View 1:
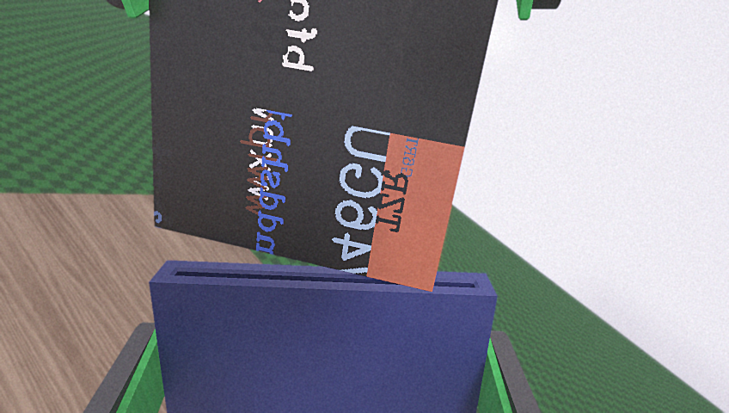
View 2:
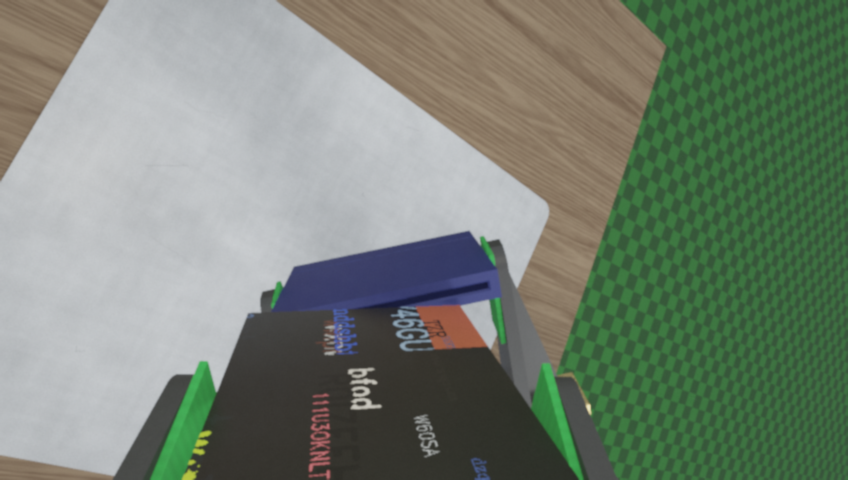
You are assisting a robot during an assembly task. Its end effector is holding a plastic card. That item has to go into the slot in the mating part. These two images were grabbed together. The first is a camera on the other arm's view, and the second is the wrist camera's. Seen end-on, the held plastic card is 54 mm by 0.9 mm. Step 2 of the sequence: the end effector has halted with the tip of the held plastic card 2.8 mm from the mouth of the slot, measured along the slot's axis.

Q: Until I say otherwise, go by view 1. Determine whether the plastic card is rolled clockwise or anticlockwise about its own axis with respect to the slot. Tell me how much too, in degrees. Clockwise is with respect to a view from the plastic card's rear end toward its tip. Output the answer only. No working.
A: 12° clockwise
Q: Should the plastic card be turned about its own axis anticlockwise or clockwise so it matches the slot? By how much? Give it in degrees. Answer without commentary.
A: 12° anticlockwise
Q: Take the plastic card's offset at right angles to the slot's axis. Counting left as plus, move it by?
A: -7.1 mm
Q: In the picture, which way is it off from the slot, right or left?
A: left
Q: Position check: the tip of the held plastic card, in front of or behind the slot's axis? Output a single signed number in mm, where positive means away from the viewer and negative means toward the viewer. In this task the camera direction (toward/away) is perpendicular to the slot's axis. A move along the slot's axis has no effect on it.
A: 2.6
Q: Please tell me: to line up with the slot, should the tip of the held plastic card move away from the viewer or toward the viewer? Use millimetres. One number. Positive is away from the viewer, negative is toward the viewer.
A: -2.6
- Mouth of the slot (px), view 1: (326, 277)
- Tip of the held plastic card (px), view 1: (287, 257)
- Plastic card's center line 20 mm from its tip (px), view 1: (297, 153)
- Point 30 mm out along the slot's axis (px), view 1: (330, 113)
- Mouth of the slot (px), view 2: (386, 306)
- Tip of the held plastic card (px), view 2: (357, 310)
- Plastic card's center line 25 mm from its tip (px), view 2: (363, 351)
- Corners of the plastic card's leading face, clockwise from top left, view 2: (254, 312), (454, 305), (454, 308), (254, 315)
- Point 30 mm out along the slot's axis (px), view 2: (389, 359)
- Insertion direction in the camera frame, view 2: [-0.09, -0.25, 0.97]
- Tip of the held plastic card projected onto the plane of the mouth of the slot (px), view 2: (357, 306)
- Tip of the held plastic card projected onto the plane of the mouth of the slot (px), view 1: (287, 270)
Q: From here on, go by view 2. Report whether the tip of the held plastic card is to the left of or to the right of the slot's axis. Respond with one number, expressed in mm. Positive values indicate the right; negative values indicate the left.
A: -7.6
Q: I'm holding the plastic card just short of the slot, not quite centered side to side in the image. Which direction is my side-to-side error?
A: Leftward.
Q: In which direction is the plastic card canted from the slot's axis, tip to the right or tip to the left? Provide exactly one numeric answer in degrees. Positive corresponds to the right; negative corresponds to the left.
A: -5
